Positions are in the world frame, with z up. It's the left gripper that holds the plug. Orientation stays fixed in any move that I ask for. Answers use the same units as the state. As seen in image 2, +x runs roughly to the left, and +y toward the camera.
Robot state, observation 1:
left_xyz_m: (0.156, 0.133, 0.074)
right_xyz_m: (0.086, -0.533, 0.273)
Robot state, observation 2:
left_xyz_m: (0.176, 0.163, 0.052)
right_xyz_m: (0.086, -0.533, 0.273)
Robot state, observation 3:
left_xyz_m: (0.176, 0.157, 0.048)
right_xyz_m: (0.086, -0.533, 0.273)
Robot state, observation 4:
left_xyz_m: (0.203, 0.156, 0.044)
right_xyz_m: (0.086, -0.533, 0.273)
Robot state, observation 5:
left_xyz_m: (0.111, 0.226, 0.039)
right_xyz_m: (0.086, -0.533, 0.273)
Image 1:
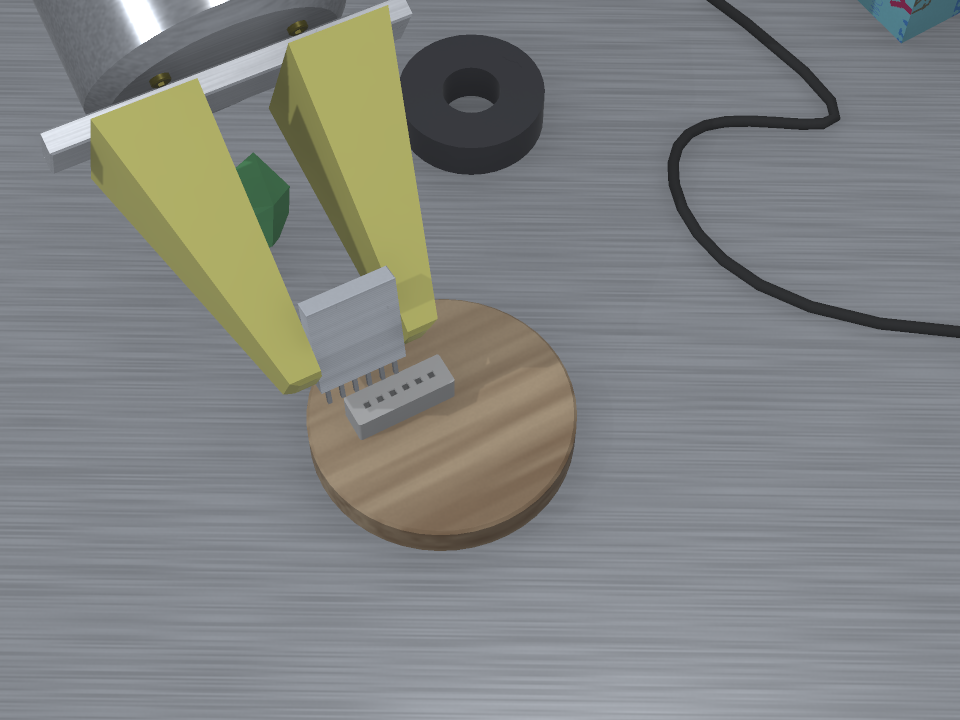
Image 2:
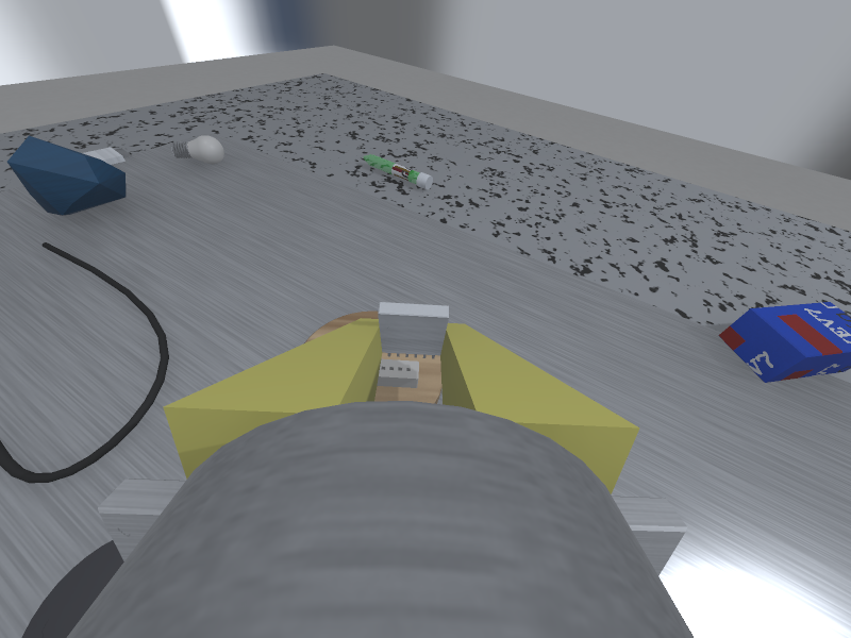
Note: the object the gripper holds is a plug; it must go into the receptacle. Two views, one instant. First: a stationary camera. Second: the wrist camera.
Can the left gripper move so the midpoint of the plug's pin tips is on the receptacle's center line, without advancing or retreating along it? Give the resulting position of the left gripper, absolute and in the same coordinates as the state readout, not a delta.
(0.120, 0.226, 0.039)

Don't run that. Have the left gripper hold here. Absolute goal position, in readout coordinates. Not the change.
(0.111, 0.226, 0.039)
